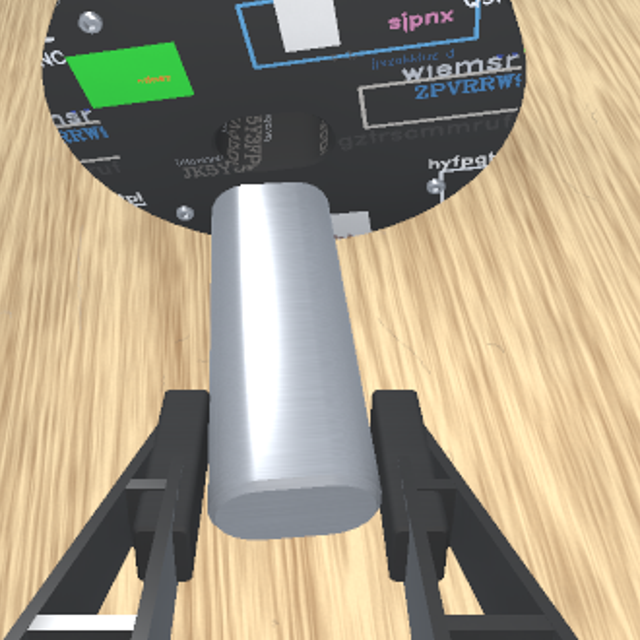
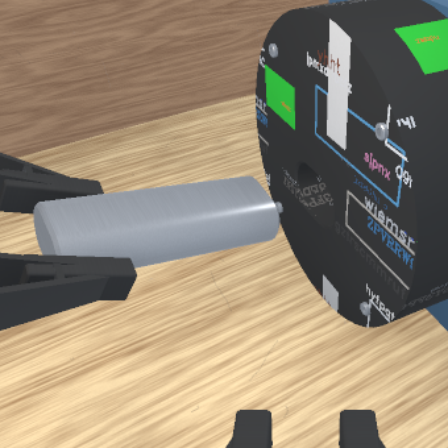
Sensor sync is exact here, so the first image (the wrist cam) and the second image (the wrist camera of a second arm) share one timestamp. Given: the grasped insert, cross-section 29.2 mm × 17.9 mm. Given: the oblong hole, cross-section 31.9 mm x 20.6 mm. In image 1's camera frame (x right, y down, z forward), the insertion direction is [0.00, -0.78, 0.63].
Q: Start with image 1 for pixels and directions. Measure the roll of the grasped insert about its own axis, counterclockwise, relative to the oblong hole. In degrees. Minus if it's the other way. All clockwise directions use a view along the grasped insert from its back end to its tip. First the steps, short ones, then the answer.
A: Across its tip, its midline runs from (217, 211) to (323, 205)
Matched to the oblong hole, that would run from (219, 218) to (322, 198)
So it's rolled about 10° clockwise
Answer: -10
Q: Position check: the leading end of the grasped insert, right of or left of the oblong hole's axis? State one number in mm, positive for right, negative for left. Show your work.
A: Tip at (270, 208), oblong hole at (273, 143)
Gap along the axis ≈ 22.9 mm
Pushed straight in, it lands at (272, 140)
Its miss has a component of 1.2 px left
Scale that way ≈ 3.7 px/mm
Offset = 1.2 / 3.7 = 0.3 mm
Answer: -0.3
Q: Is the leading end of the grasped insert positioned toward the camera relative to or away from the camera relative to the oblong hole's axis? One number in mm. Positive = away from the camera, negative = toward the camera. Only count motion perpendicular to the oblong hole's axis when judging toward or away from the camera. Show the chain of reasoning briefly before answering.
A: Image 1: tip at (270, 208), oblong hole at (273, 143)
Image 2: tip at (261, 207), oblong hole at (313, 195)
Let g be the gap along the axis, d the offset away from image 1's camera, and s the offset to the right in image 1
s ≈ -0.3 mm
In image 1 it looks 16.3 mm out along the axis: 0.75 g + 0.66 d = 16.3
In image 2 it looks -1.1 mm across the axis (down is positive): 0.65 d + 0.76 s = -1.1
Solving: g = 22.9 mm, d = -1.3 mm
Answer: -1.3
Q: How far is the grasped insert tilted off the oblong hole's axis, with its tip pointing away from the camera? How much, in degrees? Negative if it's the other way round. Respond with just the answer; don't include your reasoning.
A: 14
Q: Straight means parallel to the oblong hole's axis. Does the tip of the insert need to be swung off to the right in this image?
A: Yes.
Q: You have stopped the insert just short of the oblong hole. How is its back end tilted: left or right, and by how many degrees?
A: Right, 4°
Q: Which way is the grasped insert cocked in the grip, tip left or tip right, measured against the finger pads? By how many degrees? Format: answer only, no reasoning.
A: Left, 4 deg
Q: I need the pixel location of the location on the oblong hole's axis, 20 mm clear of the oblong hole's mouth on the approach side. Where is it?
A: (271, 202)
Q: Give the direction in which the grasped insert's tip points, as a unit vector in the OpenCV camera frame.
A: [-0.08, -0.60, 0.79]
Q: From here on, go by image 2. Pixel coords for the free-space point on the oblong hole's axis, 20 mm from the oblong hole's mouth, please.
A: (268, 208)
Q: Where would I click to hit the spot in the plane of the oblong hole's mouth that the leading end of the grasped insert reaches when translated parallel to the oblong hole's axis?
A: (313, 192)
